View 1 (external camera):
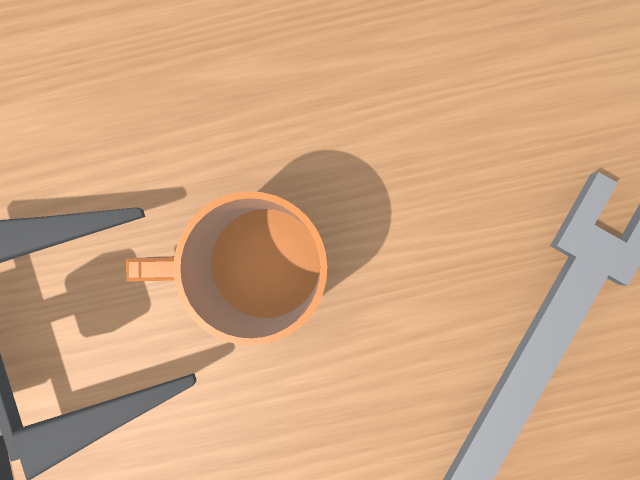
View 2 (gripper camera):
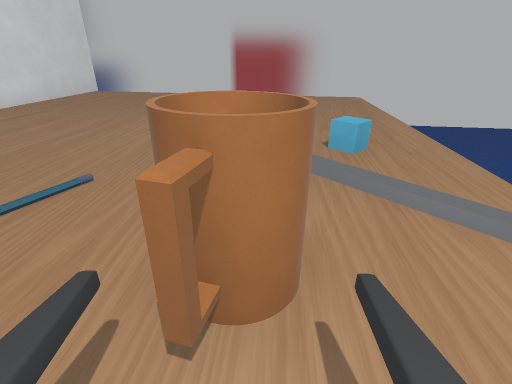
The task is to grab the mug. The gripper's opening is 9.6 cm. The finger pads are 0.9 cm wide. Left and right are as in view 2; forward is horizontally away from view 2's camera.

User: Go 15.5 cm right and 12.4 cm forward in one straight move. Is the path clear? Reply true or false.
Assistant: false
